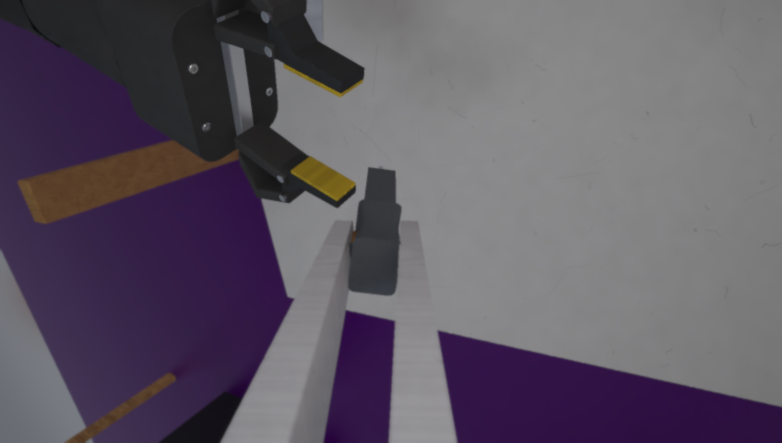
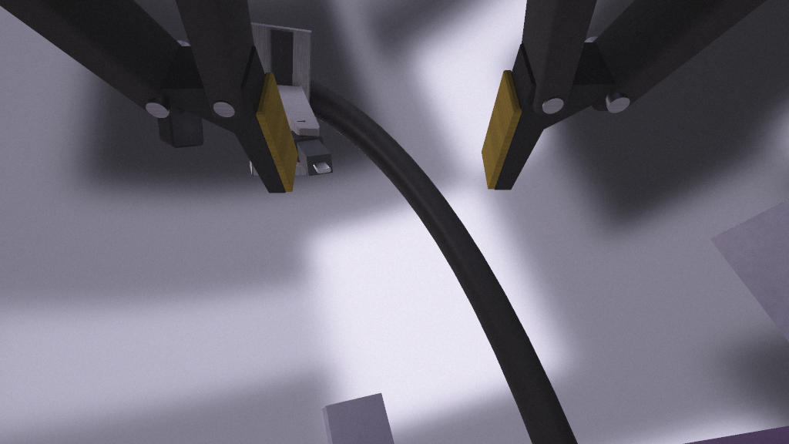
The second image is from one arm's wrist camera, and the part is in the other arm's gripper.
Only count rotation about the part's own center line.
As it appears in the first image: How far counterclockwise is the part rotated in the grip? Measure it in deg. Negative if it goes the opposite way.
-9
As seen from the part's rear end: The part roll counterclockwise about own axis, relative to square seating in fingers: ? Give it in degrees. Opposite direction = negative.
-9
